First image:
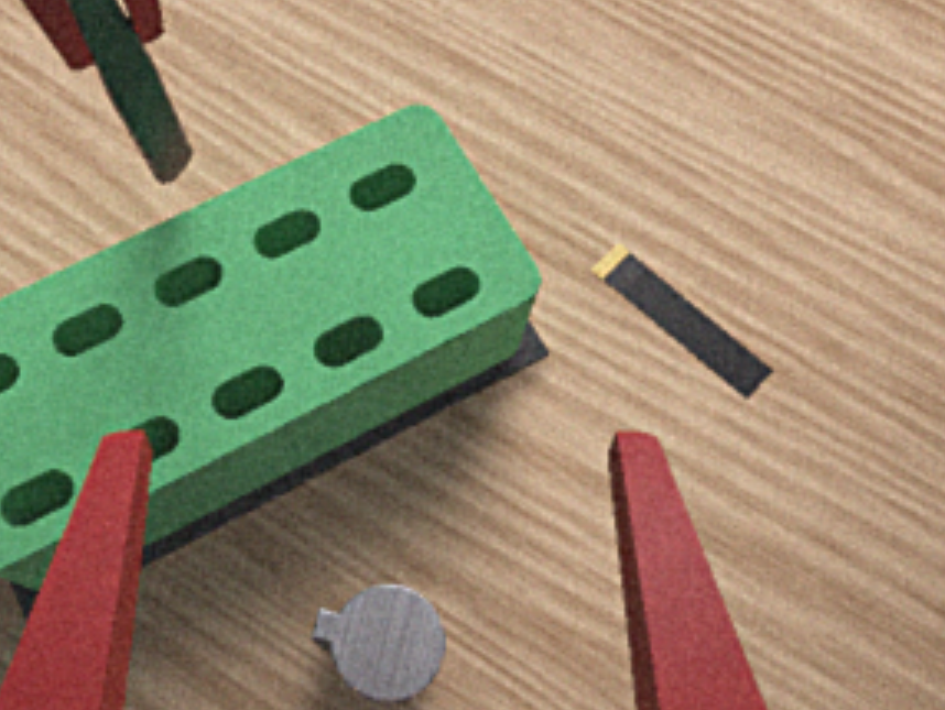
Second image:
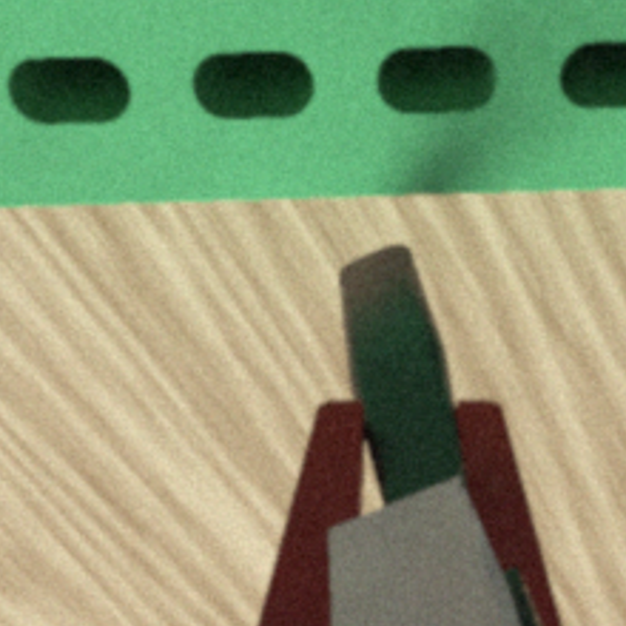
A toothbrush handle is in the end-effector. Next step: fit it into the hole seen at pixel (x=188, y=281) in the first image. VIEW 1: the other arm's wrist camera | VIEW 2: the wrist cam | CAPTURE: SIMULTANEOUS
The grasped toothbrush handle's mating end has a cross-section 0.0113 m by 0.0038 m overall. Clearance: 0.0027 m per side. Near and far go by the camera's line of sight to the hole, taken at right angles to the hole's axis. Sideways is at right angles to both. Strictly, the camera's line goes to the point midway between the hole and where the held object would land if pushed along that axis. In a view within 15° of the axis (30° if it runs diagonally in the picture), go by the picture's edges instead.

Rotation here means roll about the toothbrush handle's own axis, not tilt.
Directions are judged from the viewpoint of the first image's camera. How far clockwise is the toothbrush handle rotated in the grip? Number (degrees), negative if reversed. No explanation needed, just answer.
-22
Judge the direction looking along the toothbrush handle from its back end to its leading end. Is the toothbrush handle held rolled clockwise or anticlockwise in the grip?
anticlockwise
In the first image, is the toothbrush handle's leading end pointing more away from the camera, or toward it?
away
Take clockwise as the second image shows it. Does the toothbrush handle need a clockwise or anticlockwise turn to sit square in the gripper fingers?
clockwise
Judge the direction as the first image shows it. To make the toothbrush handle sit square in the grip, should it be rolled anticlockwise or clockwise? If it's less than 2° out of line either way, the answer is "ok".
clockwise
